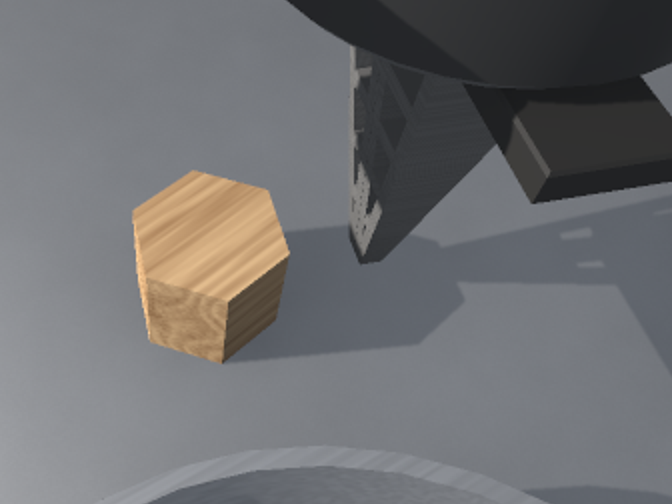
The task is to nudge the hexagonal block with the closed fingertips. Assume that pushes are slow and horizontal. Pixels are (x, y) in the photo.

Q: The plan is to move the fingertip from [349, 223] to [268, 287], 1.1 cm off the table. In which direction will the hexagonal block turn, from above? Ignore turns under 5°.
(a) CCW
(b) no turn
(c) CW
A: c
